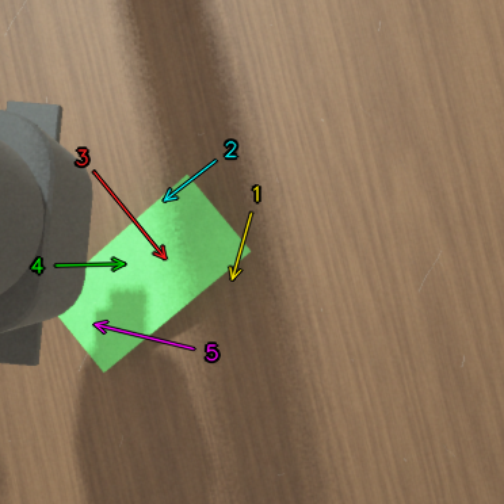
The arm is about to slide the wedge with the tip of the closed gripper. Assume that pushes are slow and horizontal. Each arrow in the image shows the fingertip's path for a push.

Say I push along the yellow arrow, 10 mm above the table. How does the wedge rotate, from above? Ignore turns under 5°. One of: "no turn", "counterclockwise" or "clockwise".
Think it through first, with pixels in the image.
The push goes from (251, 212) to (232, 279).
In the image, it goes mostly down.
The center of mass is at (165, 260).
The push's line passes right of the center of mass.
Pushing down, right of the center of mass, turns it clockwise.
Answer: clockwise
